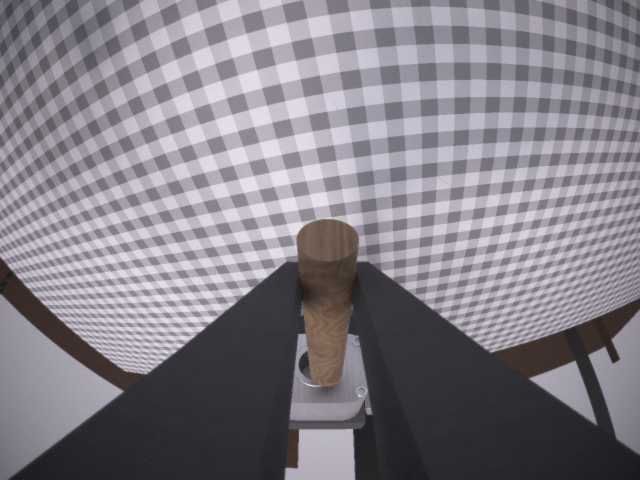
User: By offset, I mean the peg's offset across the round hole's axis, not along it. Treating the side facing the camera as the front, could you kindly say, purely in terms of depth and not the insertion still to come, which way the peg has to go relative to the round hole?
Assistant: Toward the back

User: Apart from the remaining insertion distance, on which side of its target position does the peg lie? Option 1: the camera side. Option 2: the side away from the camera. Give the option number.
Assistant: 1

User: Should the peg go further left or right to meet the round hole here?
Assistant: left

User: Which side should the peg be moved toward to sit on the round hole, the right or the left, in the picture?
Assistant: left
